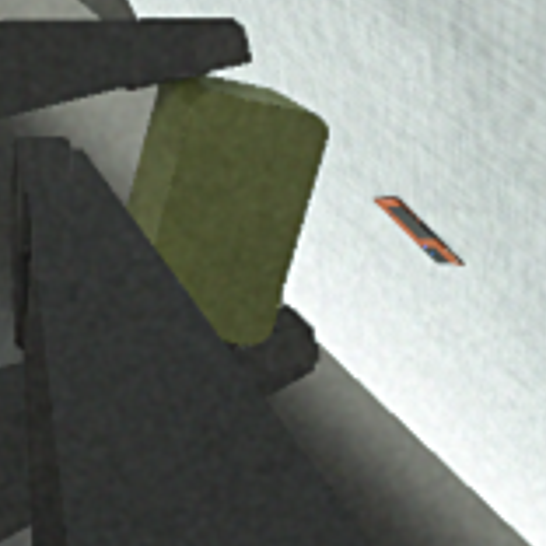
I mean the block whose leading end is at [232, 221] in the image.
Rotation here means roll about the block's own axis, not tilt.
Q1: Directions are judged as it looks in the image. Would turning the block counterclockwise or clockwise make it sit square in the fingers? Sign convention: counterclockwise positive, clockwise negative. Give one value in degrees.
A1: 26
